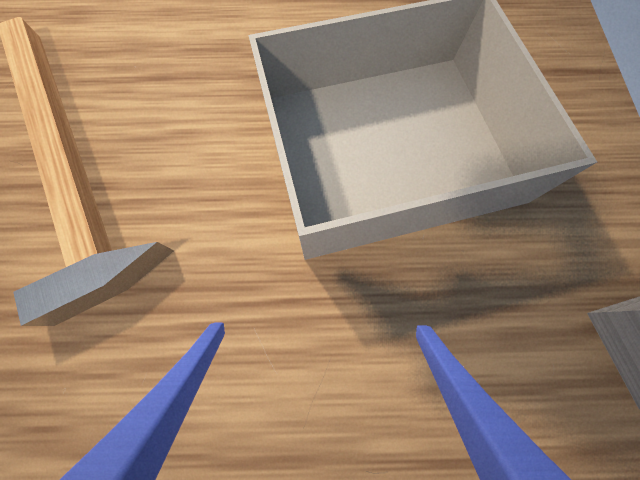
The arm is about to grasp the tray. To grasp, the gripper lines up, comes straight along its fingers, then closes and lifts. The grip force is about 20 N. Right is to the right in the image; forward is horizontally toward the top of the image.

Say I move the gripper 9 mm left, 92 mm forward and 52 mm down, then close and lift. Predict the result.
It's held firmly, and lifts cleanly.

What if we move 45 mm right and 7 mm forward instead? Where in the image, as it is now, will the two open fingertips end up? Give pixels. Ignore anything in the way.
(342, 310) and (531, 312)

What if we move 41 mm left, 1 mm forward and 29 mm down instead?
(160, 325) and (311, 327)
